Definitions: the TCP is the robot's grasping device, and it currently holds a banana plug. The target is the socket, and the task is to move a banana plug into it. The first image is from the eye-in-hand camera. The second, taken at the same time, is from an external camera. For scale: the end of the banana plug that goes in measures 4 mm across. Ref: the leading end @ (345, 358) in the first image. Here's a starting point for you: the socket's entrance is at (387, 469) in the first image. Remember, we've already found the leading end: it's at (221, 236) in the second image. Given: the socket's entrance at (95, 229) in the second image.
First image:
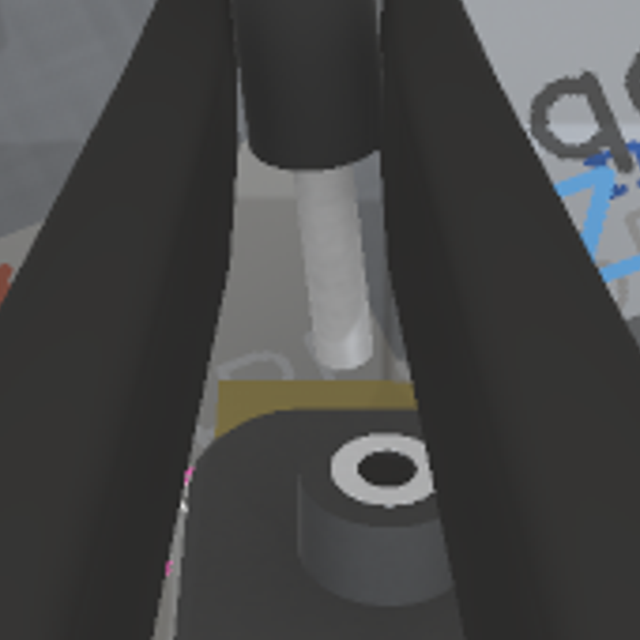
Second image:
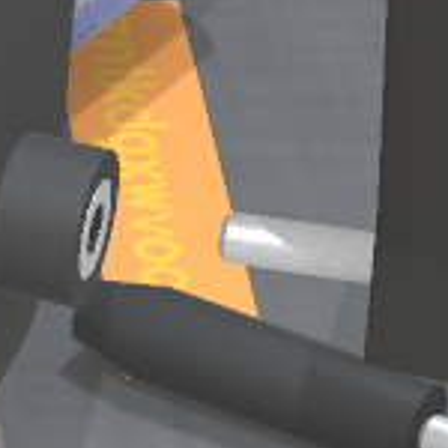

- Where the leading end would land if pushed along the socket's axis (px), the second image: (106, 210)
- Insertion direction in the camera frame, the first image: [0.00, 0.92, 0.39]
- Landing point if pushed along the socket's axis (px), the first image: (344, 468)
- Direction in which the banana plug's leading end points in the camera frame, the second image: [-0.96, -0.15, 0.23]
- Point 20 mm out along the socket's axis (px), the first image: (391, 227)
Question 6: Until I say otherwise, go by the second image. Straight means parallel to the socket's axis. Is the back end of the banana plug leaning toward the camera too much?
No
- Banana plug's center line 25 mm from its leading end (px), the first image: (307, 40)
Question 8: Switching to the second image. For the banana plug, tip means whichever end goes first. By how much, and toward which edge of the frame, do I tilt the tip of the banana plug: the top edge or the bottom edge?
5° toward the top edge
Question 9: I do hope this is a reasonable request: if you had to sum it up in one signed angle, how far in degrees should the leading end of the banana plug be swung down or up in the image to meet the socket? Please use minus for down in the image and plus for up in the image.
+5°
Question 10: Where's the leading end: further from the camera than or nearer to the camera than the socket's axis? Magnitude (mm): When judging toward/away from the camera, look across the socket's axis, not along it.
Further, 2.5 mm
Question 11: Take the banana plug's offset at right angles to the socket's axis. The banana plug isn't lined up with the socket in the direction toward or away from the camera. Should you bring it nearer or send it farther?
Nearer
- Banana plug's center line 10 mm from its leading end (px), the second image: (348, 254)
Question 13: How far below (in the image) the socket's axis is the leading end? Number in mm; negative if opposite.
-1.7
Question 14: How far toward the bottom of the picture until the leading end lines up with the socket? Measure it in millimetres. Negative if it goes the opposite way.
1.7
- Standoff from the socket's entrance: 9.4 mm
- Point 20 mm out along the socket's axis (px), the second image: (342, 285)
